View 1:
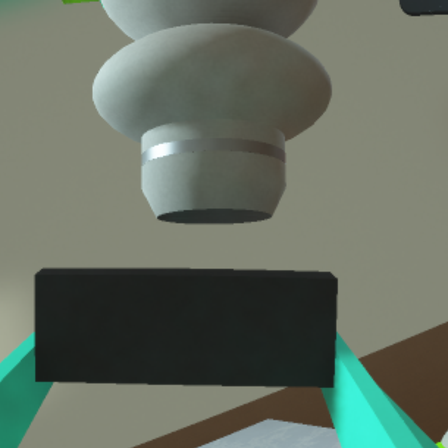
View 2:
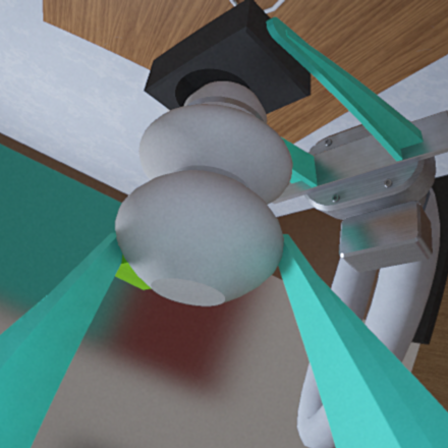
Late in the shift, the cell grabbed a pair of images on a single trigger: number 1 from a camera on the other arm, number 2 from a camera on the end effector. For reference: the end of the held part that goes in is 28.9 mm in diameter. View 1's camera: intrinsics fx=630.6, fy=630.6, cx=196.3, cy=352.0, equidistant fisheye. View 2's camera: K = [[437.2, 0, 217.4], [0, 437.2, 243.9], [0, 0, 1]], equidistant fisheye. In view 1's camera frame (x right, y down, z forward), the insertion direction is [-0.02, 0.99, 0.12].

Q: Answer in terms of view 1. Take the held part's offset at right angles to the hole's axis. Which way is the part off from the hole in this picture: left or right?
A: right
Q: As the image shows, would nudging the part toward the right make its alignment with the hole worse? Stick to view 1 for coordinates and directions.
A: Yes
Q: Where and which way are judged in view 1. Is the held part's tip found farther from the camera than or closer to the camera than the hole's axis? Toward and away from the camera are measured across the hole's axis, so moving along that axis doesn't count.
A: farther
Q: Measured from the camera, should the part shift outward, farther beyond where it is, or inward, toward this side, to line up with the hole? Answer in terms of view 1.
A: Inward
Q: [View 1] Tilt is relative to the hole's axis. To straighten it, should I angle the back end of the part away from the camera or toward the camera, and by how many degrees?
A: Toward the camera, 2.3 degrees
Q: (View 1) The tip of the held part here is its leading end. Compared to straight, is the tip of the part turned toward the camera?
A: Yes
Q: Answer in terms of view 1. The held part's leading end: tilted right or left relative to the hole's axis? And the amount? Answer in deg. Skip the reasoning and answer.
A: 1.6 degrees right
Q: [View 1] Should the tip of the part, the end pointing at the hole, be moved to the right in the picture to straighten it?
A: No
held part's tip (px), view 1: [214, 217]
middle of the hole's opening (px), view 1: [163, 269]
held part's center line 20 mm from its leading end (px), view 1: [212, 121]
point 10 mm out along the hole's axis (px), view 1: [164, 219]
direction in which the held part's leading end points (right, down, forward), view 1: [0.01, 1.00, 0.08]
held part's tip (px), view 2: [227, 105]
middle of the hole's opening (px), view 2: [214, 97]
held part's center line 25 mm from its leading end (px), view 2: [215, 161]
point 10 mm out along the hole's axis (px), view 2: [210, 117]
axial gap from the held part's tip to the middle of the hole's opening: 10.7 mm
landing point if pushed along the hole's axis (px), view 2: [230, 84]
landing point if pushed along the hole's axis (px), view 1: [213, 270]
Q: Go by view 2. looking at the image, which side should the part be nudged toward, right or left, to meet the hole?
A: left
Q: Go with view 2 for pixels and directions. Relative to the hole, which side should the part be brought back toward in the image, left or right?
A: Left
